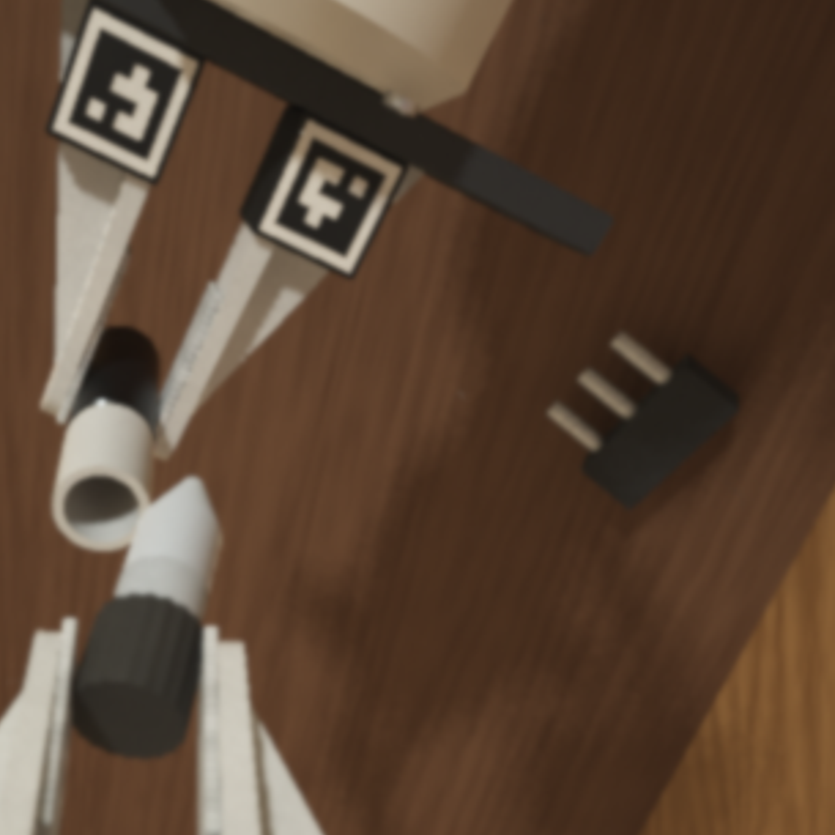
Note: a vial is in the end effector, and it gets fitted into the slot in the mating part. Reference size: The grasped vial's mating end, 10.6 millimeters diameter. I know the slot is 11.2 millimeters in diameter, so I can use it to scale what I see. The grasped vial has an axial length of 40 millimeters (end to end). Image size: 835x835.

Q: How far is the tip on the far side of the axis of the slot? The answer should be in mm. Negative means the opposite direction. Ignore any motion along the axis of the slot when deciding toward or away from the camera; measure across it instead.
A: -10.4
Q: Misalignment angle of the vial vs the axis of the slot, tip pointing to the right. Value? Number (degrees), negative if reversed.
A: +9
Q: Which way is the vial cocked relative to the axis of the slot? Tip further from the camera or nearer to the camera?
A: Nearer
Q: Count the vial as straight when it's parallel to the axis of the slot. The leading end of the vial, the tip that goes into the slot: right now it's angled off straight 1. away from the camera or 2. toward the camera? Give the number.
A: 2
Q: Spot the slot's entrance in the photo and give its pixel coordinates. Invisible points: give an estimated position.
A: (101, 509)
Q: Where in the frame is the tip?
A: (193, 485)
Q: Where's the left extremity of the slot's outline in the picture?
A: (62, 506)
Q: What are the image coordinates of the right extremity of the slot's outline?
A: (140, 512)
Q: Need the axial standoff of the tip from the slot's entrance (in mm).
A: 9.1
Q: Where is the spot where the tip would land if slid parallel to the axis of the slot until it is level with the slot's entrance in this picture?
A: (194, 451)
